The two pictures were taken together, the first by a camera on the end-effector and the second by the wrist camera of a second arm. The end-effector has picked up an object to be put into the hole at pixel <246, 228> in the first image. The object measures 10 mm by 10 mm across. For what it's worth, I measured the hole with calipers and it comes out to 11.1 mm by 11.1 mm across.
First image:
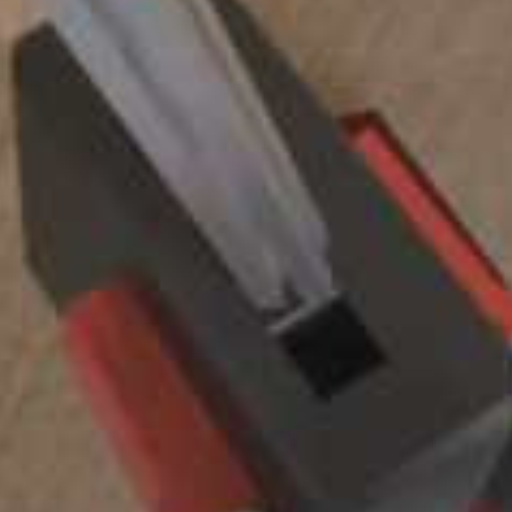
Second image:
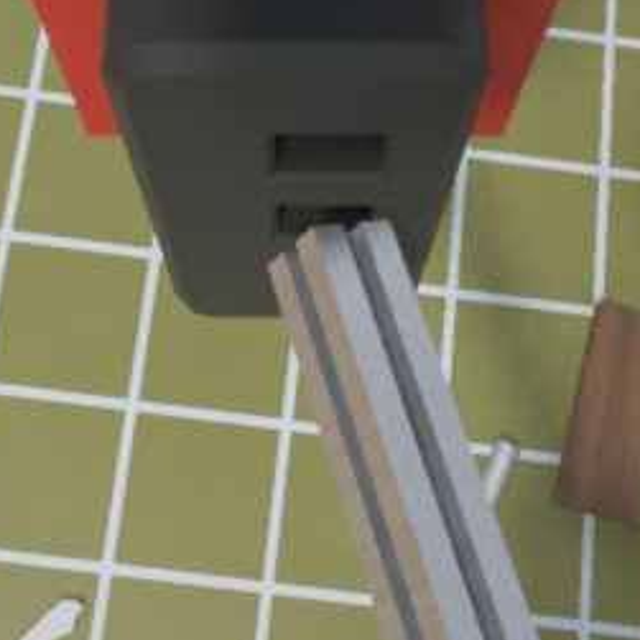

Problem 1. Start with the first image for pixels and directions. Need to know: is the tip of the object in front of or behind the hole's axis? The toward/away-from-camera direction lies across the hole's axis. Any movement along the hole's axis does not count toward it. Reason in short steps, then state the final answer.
The first image: tip at (291, 267), hole at (246, 228)
The second image: tip at (327, 243), hole at (324, 223)
Let g be the gap along the axis, d the offset away from the first image's camera, and s the offset to the right in the first image
s ≈ 6.9 mm
In the first image it looks -4.2 mm out along the axis: 0.44 g + 0.9 d - 0.03 s = -4.2
In the second image it looks 2.1 mm out along the axis: 0.94 g + 0.24 d - 0.24 s = 2.1
Solving: g = 5.9 mm, d = -7.3 mm
Answer: in front
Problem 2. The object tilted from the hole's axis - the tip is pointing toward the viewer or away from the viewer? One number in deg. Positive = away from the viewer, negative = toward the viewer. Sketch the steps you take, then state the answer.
Tip at (291, 267)
50 mm back along its center line: (220, 150)
If it were straight, that would be at (329, 77)
The difference has a component of 81.1 px toward the viewer
At about 7.89 px/mm, that's 81.1 / 7.89 = 10.3 mm
Its rear end leans asin(10.3 / 50) = 12° that way, so its tip points away from the viewer
Answer: 12
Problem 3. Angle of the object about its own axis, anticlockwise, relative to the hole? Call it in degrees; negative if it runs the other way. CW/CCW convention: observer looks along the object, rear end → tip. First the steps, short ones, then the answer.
Across its tip, its midline runs from (255, 272) to (329, 263)
Matched to the hole, that would run from (261, 290) to (322, 245)
So it's rolled about 30° clockwise
Answer: -30
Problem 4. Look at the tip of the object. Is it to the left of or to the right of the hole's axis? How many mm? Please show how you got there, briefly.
Tip at (291, 267), hole at (246, 228)
Gap along the axis ≈ 5.8 mm
Pushed straight in, it lands at (288, 285)
Its miss has a component of 50.6 px to the right
Scale that way ≈ 7.33 px/mm
Offset = 50.6 / 7.33 = 6.9 mm
Answer: right, 6.9 mm
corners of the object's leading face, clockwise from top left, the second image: (267, 265), (312, 226), (388, 220), (341, 258)
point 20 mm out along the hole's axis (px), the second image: (325, 392)
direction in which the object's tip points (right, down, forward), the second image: [-0.29, -0.89, 0.36]
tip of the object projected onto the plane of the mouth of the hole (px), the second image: (327, 193)
